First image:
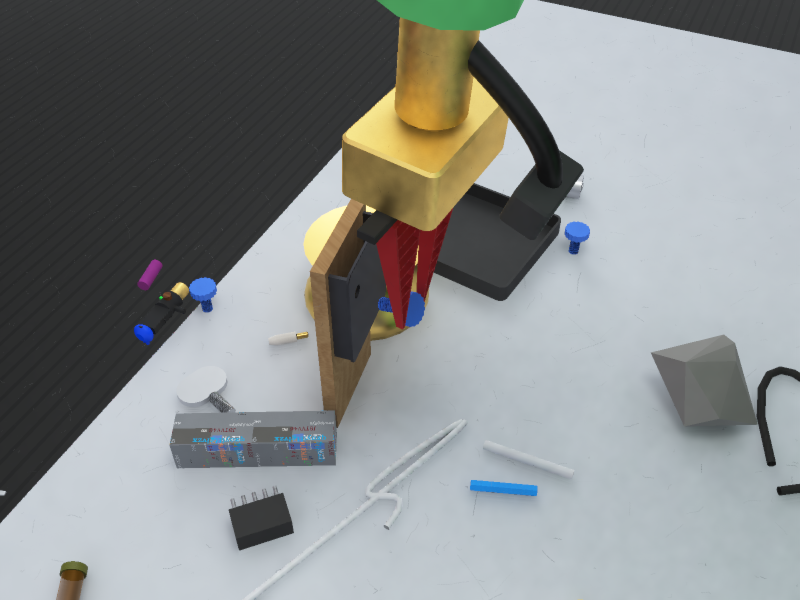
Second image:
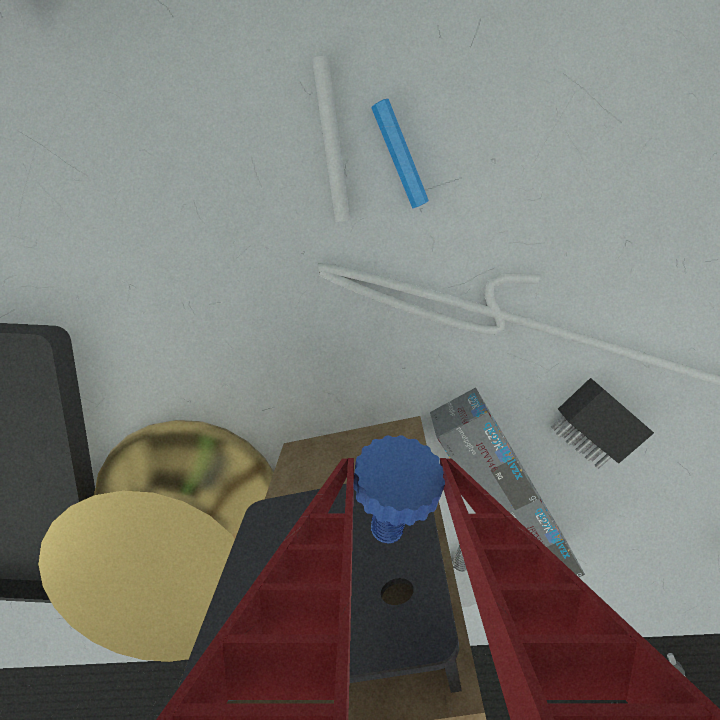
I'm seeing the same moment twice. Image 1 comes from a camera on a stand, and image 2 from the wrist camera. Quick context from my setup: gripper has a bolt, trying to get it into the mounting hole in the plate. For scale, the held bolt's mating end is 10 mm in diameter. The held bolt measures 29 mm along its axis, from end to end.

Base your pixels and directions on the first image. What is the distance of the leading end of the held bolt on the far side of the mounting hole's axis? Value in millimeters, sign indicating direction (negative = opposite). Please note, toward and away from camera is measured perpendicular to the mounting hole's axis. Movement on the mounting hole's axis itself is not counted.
3.4

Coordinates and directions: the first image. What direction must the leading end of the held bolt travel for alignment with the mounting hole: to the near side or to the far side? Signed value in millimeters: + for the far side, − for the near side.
-3.4

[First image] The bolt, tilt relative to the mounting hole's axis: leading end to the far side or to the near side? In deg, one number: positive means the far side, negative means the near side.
28

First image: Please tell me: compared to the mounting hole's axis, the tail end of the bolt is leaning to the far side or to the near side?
Near side

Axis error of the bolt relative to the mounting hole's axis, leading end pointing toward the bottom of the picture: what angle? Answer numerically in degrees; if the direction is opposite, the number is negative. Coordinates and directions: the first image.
2

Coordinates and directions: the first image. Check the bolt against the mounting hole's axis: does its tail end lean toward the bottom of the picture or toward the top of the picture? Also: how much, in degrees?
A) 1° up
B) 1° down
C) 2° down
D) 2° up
D
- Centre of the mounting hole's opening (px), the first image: (357, 291)
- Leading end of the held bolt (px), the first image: (382, 303)
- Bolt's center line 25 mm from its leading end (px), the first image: (409, 308)
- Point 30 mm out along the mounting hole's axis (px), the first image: (398, 300)
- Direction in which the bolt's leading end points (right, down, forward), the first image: [-0.75, -0.14, 0.65]
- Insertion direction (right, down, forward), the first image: [-0.95, -0.21, 0.21]
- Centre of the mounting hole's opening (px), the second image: (397, 591)
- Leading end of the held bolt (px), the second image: (386, 528)
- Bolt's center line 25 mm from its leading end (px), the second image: (398, 480)
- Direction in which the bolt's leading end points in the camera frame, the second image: [-0.09, 0.75, 0.65]
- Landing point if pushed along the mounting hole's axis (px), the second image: (399, 576)
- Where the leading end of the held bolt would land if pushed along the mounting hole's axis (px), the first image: (357, 298)

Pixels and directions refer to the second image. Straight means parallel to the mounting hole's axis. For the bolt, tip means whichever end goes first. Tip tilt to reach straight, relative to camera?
25° toward the camera.
